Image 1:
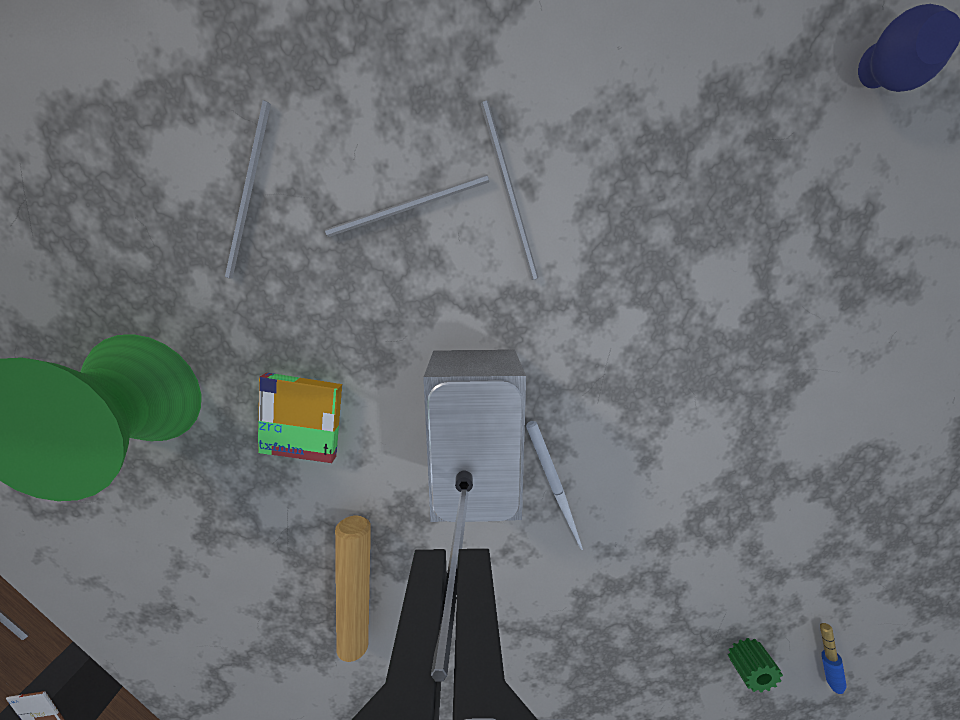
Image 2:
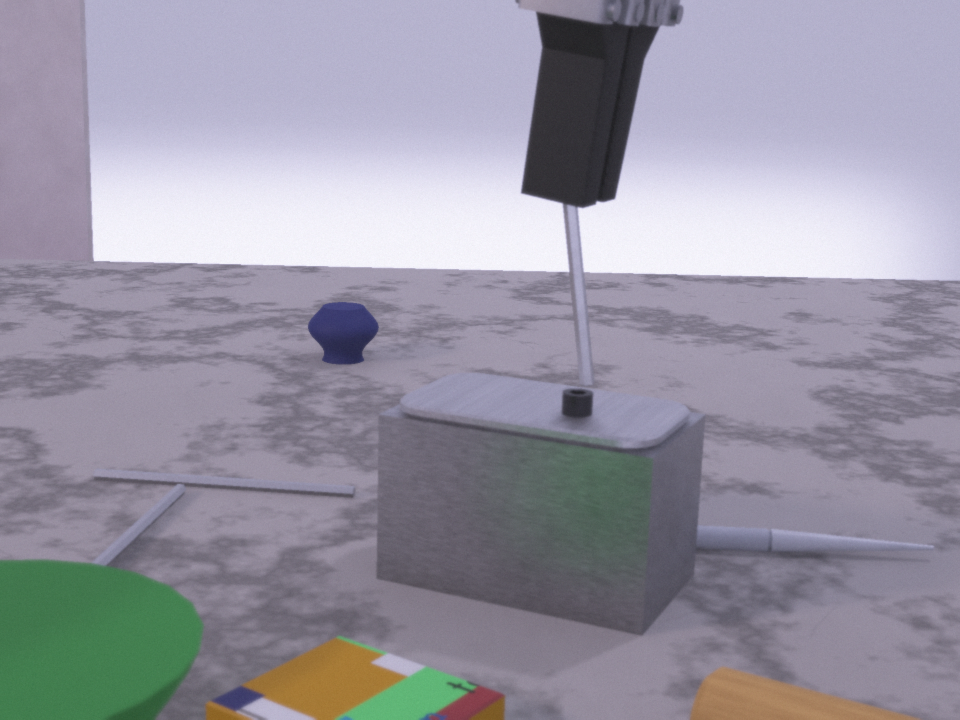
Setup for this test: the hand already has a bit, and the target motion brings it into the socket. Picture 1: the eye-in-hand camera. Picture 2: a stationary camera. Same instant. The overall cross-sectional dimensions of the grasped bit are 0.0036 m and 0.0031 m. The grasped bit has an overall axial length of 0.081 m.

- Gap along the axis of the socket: 2.2 mm
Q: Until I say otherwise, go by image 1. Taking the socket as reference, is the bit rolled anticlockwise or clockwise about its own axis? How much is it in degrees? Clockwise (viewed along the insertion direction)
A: Unclear from this view: probably between 10° clockwise and 18° anticlockwise. A closer look or another angle would help.
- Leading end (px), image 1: [464, 493]
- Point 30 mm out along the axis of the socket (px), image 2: [583, 271]
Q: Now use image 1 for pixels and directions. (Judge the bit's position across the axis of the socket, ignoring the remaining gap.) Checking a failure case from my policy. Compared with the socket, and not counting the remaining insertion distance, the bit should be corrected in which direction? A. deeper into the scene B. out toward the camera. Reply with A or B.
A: B
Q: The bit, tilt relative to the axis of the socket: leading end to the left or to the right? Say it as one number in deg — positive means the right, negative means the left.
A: 3
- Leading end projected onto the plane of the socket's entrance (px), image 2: [586, 393]
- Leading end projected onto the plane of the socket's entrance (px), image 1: [464, 489]
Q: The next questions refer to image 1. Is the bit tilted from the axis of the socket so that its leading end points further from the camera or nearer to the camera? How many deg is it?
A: 7° further
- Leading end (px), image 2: [587, 384]
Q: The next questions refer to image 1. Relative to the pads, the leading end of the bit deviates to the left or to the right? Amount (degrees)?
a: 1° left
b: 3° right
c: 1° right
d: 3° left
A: b
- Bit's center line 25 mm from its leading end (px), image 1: [459, 527]
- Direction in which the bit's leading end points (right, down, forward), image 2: [0.11, 0.97, 0.22]
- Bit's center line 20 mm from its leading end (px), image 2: [579, 304]
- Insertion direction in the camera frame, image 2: [-0.03, 0.97, 0.23]
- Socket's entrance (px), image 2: [577, 392]
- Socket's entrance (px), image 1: [464, 485]
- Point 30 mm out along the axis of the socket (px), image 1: [462, 535]
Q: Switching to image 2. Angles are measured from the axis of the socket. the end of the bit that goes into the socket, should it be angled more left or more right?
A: left
